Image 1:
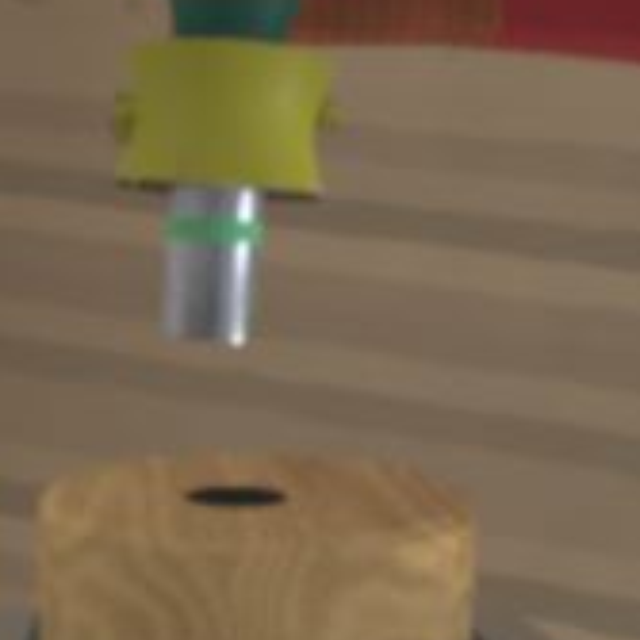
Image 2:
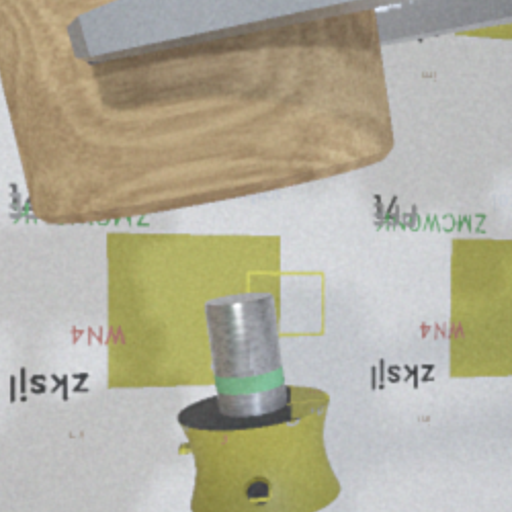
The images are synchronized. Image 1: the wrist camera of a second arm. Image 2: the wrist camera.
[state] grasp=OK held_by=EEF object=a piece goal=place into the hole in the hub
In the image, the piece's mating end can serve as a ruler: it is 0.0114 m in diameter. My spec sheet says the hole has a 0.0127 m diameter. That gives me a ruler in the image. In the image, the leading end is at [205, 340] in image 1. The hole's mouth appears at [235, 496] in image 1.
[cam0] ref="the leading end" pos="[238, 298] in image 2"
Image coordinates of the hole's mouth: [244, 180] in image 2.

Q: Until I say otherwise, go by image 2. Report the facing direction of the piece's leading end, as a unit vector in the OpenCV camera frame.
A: [-0.13, -0.98, -0.14]
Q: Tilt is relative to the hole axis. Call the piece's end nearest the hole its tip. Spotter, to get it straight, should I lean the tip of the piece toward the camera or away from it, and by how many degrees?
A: Toward the camera, 4°
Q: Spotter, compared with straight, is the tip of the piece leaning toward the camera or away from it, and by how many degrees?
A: Away from the camera, 4°
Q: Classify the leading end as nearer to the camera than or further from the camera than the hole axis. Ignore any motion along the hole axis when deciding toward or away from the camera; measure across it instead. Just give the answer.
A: Further
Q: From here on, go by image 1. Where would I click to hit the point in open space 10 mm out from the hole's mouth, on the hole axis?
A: [236, 415]
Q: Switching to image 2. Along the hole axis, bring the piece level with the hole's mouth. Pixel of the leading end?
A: [216, 184]
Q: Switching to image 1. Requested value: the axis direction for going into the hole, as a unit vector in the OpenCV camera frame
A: [0.00, 0.99, 0.15]
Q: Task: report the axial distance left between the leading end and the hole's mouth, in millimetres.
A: 19
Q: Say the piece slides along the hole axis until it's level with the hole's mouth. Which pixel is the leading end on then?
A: [204, 488]
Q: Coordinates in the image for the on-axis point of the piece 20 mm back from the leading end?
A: [218, 176]
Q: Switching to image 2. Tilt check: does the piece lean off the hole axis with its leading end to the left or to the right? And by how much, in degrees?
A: 3° right
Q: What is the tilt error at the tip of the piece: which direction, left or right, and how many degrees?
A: Right, 3°
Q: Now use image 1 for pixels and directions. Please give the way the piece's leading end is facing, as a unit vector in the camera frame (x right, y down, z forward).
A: [-0.08, 0.99, 0.10]
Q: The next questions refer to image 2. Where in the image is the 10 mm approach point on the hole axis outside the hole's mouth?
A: [256, 244]
